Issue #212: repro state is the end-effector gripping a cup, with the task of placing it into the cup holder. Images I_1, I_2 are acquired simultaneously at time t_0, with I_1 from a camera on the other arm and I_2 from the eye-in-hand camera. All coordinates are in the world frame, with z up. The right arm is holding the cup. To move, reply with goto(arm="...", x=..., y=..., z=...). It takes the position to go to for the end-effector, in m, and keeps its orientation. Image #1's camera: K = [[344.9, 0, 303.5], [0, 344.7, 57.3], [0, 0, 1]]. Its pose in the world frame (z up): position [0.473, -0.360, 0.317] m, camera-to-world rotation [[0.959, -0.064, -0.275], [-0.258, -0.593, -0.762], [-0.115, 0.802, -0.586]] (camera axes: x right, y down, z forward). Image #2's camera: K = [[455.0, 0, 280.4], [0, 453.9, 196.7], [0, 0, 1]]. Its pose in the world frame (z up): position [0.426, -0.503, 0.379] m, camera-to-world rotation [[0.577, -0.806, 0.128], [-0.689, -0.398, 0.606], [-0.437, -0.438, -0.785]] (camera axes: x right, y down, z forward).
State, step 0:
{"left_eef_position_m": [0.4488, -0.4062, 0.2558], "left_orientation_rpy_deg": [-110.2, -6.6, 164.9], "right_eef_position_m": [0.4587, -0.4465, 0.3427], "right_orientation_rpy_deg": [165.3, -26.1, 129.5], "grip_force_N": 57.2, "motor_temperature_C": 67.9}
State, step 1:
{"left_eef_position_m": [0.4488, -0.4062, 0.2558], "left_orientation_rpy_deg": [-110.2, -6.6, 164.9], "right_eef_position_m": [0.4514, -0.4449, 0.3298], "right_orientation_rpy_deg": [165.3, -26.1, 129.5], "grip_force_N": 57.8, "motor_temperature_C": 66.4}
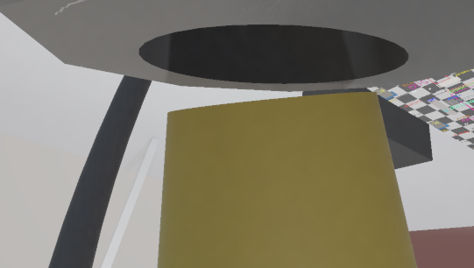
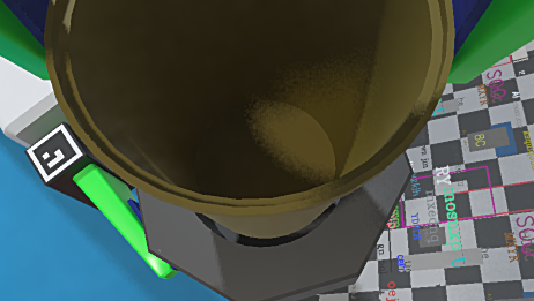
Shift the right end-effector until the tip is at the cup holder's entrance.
goto(arm="right", x=0.4530, y=-0.4389, z=0.3244)
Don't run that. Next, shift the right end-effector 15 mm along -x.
goto(arm="right", x=0.4364, y=-0.4449, z=0.3298)
